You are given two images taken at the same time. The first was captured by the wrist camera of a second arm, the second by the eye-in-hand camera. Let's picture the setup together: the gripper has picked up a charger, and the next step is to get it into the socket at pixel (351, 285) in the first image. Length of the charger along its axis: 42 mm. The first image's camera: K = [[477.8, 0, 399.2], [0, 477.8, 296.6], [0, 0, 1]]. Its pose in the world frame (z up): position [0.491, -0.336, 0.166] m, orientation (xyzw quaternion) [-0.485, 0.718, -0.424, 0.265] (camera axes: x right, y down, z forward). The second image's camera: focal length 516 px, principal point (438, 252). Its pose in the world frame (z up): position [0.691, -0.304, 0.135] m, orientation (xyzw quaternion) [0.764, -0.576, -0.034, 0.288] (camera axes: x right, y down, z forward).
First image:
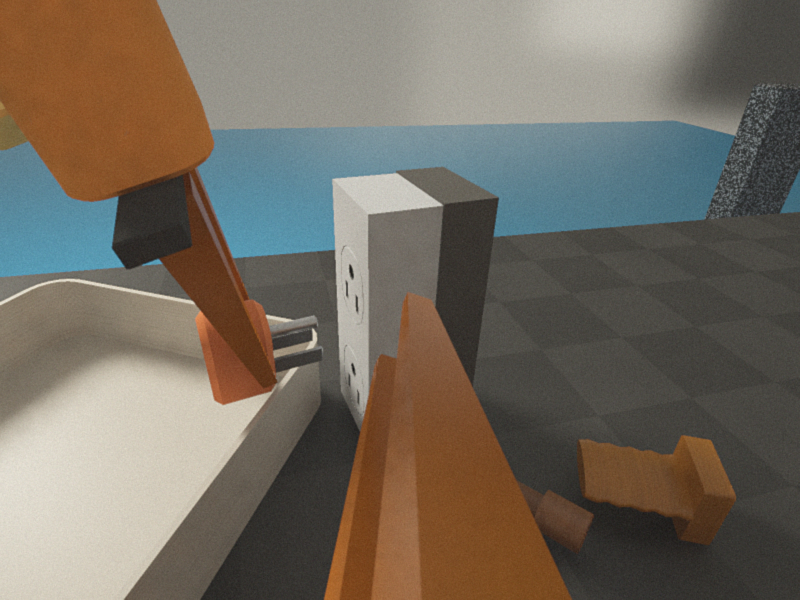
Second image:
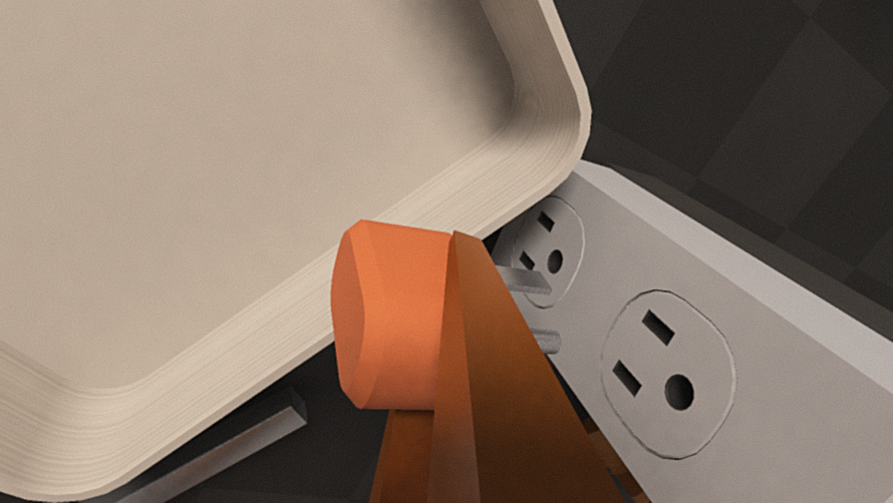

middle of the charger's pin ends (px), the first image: (317, 333)
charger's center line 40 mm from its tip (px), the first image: (209, 359)
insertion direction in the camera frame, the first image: [0.92, -0.17, 0.35]
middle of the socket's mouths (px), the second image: (658, 370)
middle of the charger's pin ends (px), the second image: (543, 322)
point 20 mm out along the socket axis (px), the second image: (574, 361)
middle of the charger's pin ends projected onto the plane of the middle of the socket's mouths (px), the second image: (602, 330)
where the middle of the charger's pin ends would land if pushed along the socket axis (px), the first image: (354, 325)

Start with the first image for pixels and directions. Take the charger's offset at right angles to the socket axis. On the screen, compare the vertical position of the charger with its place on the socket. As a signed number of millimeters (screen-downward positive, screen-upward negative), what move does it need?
-15.9 mm

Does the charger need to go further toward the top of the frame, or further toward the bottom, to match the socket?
Further toward the top

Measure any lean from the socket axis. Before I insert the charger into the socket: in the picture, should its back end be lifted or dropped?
Lifted

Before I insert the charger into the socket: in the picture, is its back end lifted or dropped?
Dropped

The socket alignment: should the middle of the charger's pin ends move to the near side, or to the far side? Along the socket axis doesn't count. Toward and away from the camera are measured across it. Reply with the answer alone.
near side

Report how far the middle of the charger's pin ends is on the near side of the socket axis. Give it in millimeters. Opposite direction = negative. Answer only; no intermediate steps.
-6.2

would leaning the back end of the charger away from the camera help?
yes

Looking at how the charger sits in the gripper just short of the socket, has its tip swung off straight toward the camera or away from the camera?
Its tip has swung 2° away from the camera.

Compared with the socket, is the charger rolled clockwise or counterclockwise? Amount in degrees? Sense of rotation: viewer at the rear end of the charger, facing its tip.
clockwise, 5°

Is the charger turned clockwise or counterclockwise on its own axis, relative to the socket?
clockwise

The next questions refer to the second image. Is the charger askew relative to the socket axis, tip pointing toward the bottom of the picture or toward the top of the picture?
up

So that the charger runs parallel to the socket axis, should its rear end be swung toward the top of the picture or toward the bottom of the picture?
up
